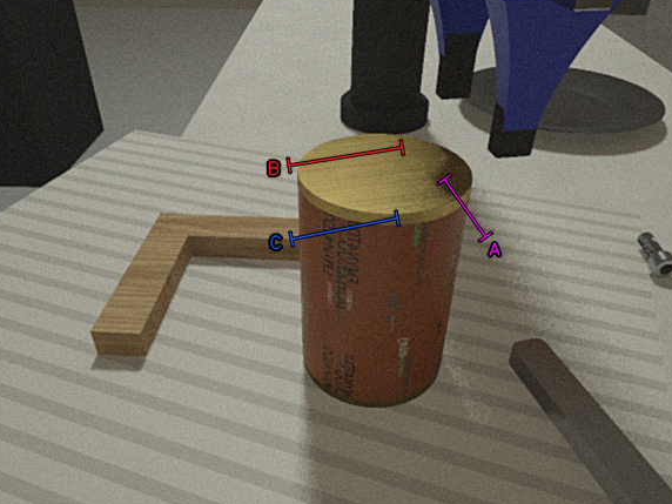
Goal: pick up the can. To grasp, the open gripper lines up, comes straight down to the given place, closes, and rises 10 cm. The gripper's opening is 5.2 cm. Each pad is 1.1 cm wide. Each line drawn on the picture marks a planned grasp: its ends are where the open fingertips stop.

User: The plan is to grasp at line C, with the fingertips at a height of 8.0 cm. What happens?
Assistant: A finger hits the can on the way in.
